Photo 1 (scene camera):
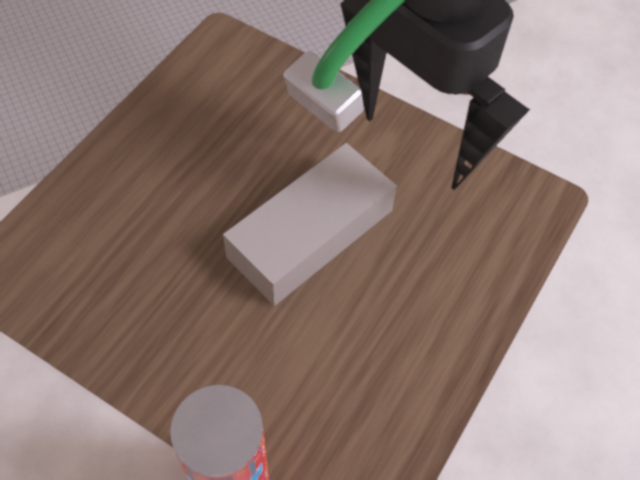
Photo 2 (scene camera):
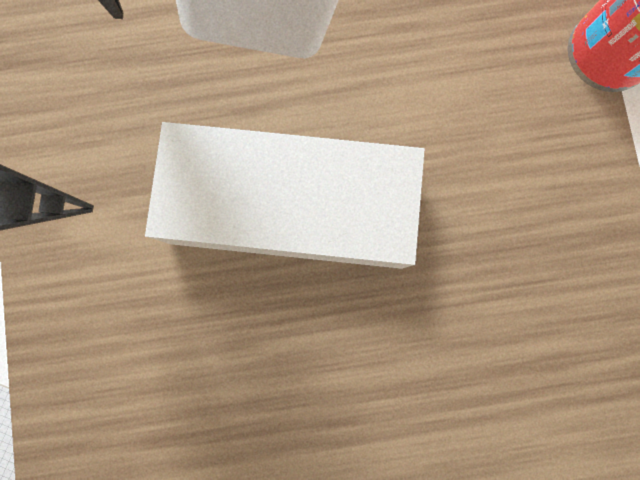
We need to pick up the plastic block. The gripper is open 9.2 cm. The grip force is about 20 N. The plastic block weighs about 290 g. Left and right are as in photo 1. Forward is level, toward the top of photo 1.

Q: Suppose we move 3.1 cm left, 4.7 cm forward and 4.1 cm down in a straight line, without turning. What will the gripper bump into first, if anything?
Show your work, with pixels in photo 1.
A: Path of the gripper's tip: [410, 152] to [367, 138]
Height above the table: 6.3 cm to 2.1 cm
Nothing is in the way.
Answer: Nothing
